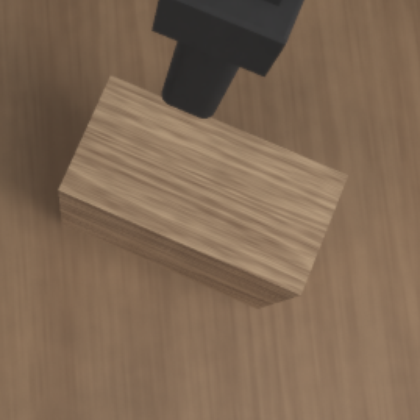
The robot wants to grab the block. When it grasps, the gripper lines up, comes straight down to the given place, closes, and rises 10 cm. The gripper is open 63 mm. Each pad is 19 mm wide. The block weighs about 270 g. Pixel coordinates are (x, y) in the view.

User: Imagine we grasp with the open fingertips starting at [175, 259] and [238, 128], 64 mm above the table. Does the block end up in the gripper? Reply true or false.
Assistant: false
